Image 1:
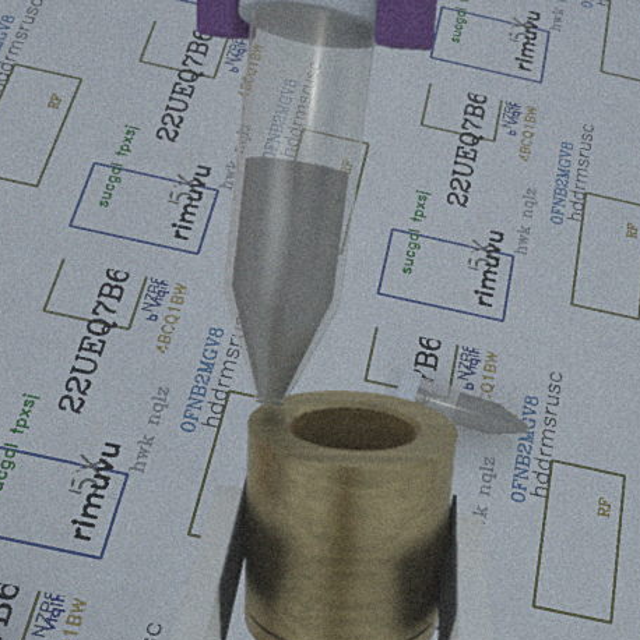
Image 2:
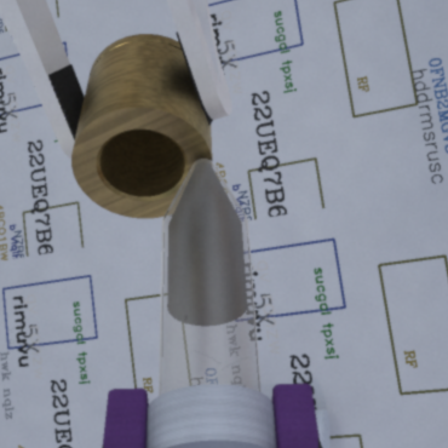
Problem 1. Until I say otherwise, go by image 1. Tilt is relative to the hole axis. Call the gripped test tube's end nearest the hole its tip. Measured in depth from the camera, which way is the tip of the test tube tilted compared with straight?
Toward the camera
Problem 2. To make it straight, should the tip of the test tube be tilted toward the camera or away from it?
The tip should be tilted 11° away from the camera.
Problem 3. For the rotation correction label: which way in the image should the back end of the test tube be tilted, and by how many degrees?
Left, 5°
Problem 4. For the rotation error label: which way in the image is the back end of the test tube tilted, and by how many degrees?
Right, 5°
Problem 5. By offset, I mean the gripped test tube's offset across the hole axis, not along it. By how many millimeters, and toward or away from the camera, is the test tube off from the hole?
4.8 mm away from the camera.
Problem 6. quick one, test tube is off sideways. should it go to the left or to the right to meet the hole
to the right
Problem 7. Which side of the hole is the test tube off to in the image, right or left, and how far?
Left, 12.7 mm
